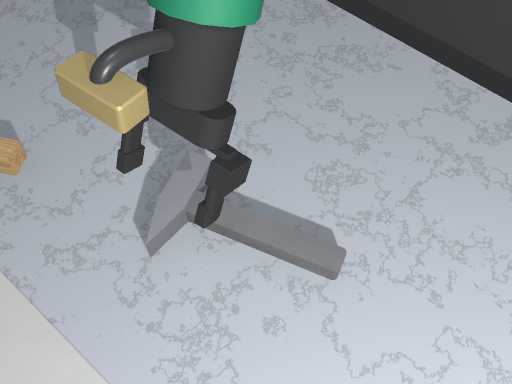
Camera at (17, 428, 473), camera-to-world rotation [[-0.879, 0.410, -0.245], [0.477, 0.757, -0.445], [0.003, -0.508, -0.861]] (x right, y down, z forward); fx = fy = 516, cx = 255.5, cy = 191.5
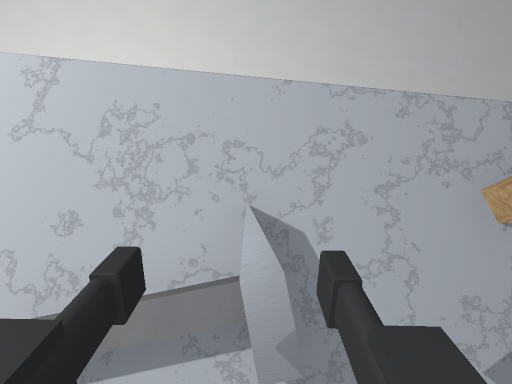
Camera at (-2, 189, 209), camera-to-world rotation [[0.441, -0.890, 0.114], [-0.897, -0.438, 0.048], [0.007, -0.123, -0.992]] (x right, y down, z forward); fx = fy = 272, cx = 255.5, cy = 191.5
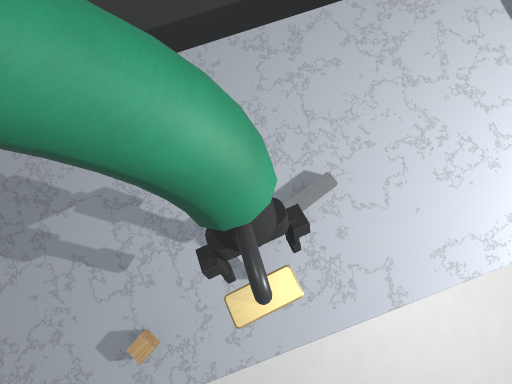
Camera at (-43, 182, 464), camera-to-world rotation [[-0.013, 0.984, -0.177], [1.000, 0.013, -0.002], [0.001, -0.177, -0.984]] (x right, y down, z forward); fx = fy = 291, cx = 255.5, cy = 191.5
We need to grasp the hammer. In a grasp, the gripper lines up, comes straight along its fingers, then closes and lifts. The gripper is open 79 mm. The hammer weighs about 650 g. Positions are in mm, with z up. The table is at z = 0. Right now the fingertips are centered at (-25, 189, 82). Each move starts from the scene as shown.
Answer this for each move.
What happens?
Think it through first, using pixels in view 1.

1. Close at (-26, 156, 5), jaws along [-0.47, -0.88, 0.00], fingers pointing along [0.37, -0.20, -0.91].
Open fingertips: (169, 173) and (162, 239)
Their height above the table: 5 mm
Way in: a finger hits the hammer at (188, 159).
Answer: A finger hits the hammer on the way in.

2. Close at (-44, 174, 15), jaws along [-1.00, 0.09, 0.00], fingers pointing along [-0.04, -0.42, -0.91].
Open fingertips: (150, 220) and (224, 192)
Their height above the table: 15 mm
Way in: a finger hits the hammer at (148, 231).
Answer: A finger hits the hammer on the way in.
